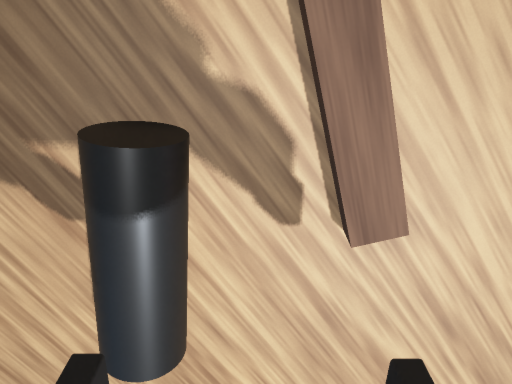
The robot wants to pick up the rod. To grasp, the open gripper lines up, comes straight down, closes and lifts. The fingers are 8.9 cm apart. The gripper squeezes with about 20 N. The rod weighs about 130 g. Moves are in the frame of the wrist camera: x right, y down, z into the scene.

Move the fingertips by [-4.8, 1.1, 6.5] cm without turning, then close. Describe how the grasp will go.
It's held firmly, and lifts cleanly.
